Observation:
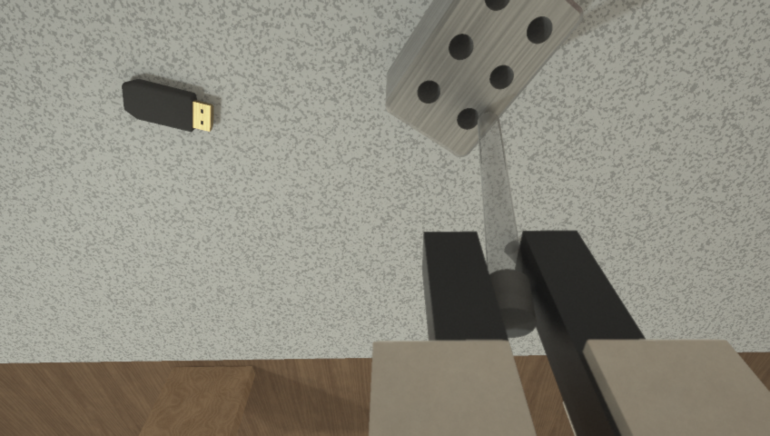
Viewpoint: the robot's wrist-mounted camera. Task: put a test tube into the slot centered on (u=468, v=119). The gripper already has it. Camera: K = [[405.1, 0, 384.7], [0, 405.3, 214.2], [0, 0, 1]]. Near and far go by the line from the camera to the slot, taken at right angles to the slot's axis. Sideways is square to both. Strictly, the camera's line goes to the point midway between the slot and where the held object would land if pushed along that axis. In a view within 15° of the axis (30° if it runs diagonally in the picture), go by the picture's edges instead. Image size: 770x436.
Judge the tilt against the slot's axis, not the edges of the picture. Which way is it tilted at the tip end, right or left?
right

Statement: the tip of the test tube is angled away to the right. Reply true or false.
true

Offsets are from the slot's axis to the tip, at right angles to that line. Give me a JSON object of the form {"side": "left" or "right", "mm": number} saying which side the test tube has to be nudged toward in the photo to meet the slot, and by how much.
{"side": "left", "mm": 6.5}
